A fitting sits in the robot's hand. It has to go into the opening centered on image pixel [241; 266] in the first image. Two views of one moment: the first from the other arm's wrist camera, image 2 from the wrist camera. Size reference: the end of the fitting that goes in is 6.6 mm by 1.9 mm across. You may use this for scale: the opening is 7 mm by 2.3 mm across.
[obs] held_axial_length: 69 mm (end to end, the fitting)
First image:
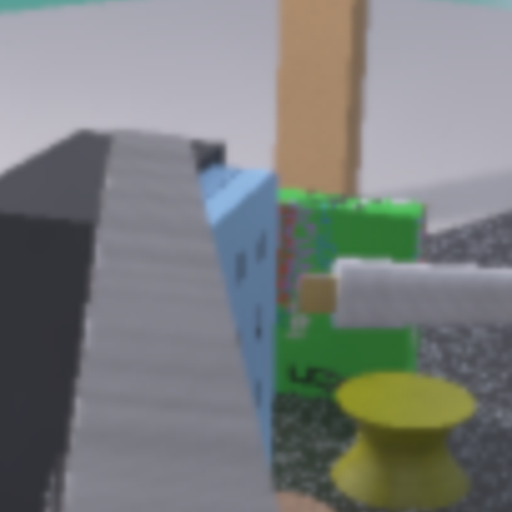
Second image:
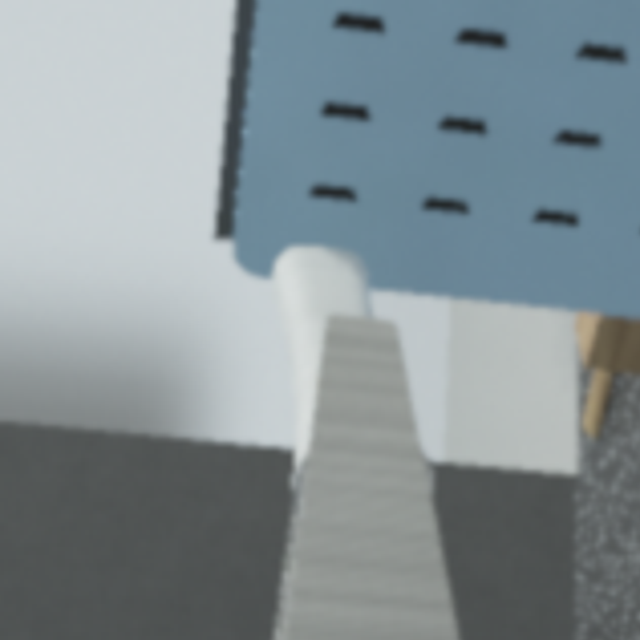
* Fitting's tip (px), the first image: (299, 292)
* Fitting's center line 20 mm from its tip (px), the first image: (416, 295)
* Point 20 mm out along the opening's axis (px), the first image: (348, 279)
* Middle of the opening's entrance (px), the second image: (346, 111)
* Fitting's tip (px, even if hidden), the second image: (317, 268)
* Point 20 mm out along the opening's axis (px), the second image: (346, 197)
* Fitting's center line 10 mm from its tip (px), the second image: (322, 291)
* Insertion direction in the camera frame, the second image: [-0.02, -0.66, 0.75]
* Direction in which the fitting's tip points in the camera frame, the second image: [-0.09, -0.34, 0.94]
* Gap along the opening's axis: 15 mm
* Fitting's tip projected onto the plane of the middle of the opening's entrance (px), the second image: (318, 204)
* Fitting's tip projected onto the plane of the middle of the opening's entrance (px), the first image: (215, 282)

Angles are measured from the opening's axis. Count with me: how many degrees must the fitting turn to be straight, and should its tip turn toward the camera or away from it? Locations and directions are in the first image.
20.7 degrees, away from the camera.

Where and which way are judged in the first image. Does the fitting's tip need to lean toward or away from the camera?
It needs to lean away from the camera.

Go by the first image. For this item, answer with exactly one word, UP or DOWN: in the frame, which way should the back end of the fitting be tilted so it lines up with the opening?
DOWN

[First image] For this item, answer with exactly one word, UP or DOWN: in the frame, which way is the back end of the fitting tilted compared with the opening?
UP

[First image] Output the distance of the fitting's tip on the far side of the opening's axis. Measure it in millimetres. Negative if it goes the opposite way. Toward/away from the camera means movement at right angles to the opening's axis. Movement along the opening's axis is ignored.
-15

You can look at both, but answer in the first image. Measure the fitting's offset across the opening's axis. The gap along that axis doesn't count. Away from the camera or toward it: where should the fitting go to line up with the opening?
Away from it
